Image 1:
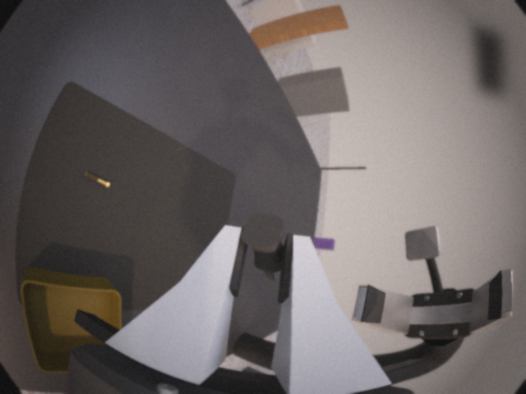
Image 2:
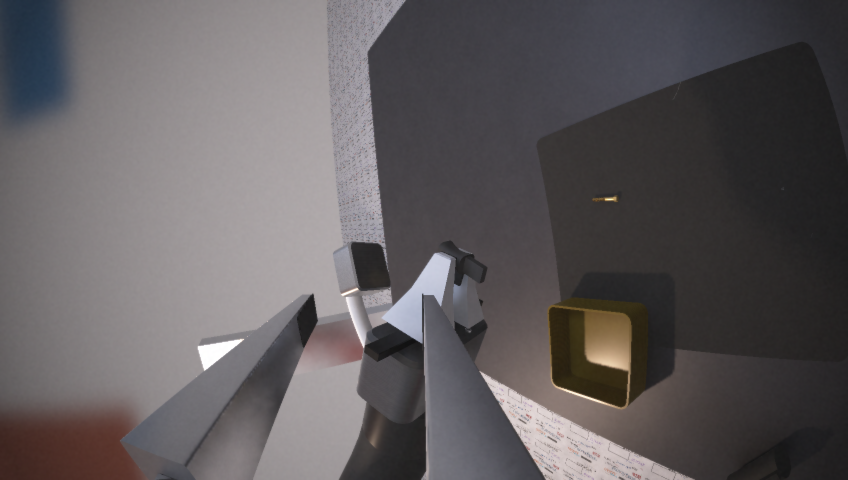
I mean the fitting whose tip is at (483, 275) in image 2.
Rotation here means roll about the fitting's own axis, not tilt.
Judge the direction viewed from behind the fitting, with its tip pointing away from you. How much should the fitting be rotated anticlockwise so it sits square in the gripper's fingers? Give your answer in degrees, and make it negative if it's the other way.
11

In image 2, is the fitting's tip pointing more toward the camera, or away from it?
Toward
